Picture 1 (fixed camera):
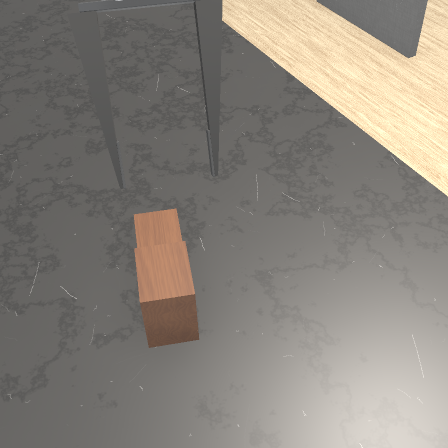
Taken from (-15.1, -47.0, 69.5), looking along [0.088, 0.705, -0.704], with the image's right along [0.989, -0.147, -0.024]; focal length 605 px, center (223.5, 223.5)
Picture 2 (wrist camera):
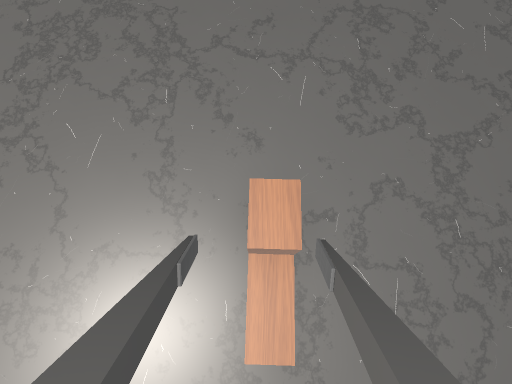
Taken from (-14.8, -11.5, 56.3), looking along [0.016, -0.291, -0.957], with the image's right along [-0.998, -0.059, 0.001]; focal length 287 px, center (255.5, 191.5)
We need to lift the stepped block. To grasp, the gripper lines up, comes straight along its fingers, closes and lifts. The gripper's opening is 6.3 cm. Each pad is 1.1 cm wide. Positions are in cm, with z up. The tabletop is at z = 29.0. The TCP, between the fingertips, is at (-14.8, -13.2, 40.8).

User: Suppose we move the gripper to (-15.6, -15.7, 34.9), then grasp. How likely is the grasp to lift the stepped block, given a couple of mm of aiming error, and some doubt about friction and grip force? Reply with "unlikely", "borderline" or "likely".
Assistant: likely

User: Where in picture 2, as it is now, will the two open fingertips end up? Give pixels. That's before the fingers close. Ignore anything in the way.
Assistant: (227, 220) and (310, 222)

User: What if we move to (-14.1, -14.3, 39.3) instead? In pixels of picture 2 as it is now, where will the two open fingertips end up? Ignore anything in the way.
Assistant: (193, 227) and (298, 230)

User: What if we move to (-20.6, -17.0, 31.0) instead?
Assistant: (288, 218) and (358, 220)

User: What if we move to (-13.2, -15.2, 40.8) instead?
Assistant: (174, 206) and (287, 210)

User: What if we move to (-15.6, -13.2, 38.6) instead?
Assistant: (218, 248) and (321, 252)

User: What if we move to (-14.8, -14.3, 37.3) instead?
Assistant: (209, 233) and (305, 236)

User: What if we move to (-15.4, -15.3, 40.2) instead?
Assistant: (214, 209) and (324, 212)

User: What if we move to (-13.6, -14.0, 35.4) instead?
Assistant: (196, 240) and (283, 243)

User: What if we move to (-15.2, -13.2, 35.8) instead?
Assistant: (217, 252) and (307, 255)
